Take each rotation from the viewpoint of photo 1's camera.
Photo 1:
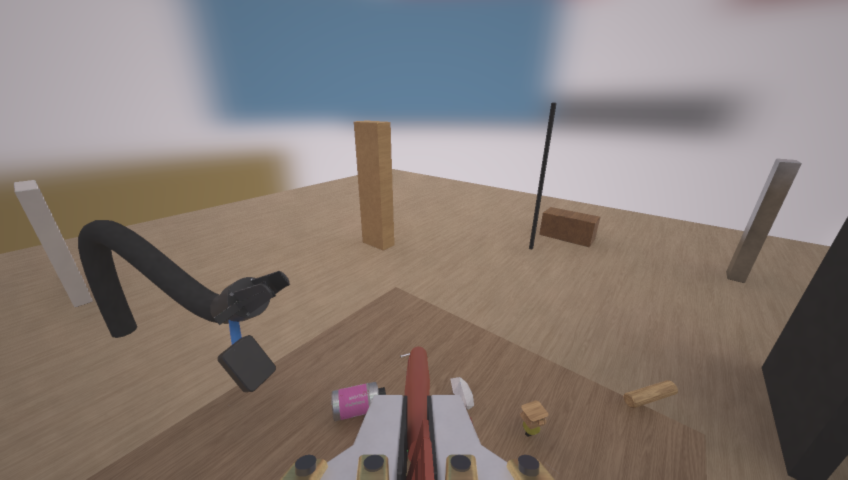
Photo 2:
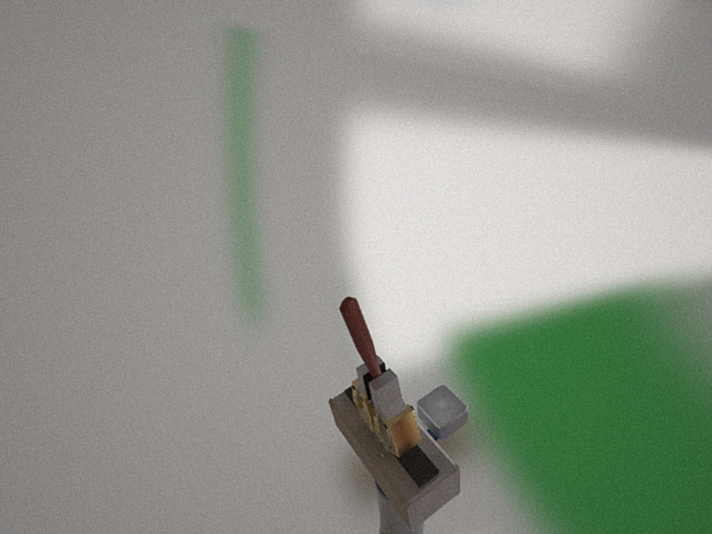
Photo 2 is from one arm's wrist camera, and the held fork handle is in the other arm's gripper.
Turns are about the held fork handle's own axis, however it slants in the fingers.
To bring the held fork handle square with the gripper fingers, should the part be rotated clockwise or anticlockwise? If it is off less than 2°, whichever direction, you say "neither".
anticlockwise
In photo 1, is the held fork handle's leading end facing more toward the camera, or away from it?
away
